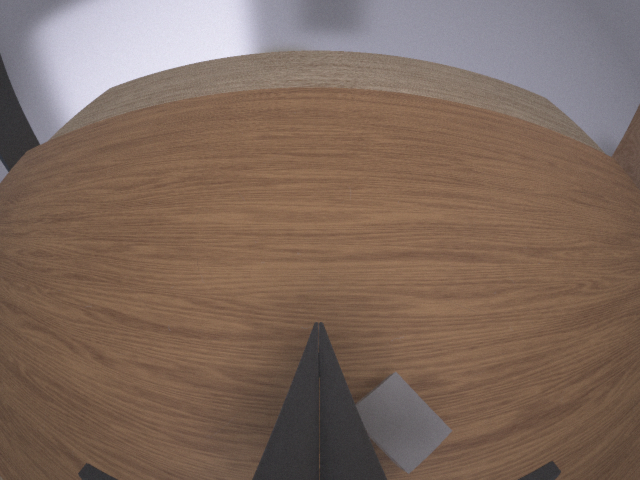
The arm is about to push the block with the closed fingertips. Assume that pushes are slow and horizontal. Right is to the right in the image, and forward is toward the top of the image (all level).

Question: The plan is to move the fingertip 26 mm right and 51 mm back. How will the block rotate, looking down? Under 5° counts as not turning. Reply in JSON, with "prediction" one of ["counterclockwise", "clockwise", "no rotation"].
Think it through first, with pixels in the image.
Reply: The push goes from (318, 332) to (367, 417).
In the image, it goes mostly down.
The center of mass is at (398, 423).
The push's line passes left of the center of mass.
Pushing down, left of the center of mass, turns it counterclockwise.
Answer: {"prediction": "counterclockwise"}

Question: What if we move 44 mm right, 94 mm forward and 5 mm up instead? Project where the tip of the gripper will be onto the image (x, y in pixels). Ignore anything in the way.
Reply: (374, 210)

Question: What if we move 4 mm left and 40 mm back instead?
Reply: (310, 399)
